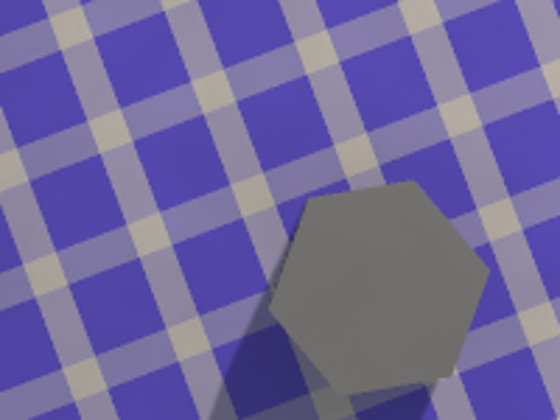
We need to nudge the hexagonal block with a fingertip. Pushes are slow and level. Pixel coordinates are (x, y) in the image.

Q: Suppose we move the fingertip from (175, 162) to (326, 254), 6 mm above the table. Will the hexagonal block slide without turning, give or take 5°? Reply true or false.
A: true
